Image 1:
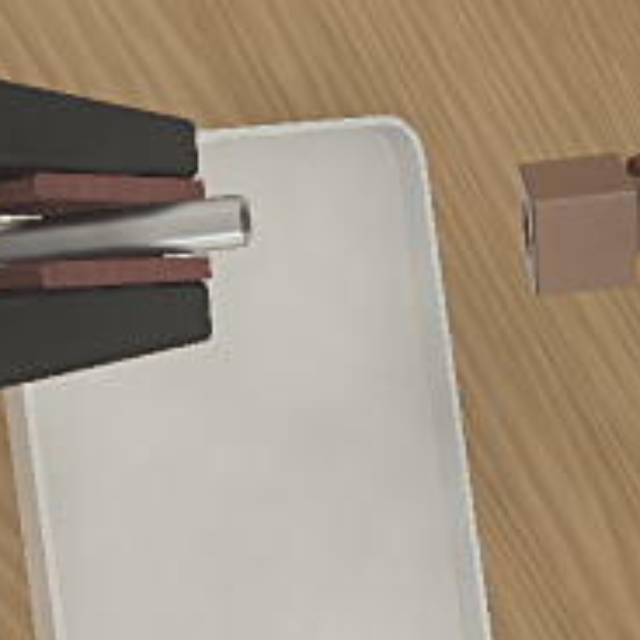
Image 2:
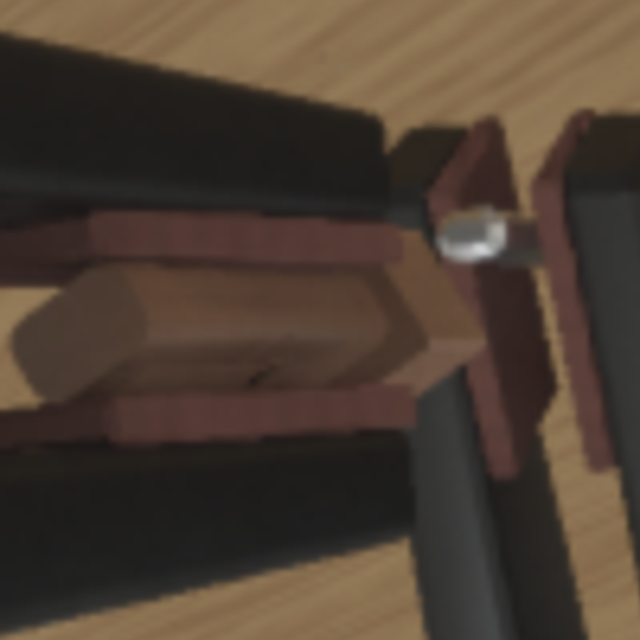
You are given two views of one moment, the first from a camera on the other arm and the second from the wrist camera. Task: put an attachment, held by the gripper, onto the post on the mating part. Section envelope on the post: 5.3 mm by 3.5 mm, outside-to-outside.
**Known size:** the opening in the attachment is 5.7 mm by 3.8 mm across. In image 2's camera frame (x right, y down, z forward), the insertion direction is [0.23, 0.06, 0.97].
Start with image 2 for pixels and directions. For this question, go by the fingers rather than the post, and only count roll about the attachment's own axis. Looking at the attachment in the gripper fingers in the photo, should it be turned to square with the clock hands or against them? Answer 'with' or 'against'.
with
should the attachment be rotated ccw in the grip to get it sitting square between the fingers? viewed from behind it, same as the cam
no
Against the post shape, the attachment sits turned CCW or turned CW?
CCW
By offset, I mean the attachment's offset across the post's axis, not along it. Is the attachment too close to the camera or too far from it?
Too close
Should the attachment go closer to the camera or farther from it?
Farther
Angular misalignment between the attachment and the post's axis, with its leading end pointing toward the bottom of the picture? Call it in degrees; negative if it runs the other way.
-1
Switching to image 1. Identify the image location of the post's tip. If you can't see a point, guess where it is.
(250, 219)
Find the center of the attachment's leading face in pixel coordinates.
(526, 229)
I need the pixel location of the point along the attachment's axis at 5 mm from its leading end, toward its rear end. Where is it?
(578, 223)
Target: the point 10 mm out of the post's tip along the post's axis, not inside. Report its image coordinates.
(350, 207)
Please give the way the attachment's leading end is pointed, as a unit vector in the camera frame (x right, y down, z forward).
[-0.99, 0.11, -0.07]
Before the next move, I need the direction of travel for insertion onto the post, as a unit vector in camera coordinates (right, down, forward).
[-0.99, 0.11, -0.08]
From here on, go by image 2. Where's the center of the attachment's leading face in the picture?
(387, 333)
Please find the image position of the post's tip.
(467, 233)
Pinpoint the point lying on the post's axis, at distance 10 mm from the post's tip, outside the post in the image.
(414, 225)
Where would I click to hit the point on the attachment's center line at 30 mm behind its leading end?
(159, 333)
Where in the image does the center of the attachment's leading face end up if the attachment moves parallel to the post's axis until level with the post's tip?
(531, 338)
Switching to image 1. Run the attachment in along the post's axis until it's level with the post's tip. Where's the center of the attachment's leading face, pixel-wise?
(250, 262)
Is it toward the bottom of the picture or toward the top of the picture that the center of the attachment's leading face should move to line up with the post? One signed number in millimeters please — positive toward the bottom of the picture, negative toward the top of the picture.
-4
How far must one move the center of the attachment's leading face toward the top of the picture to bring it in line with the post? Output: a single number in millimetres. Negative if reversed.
4
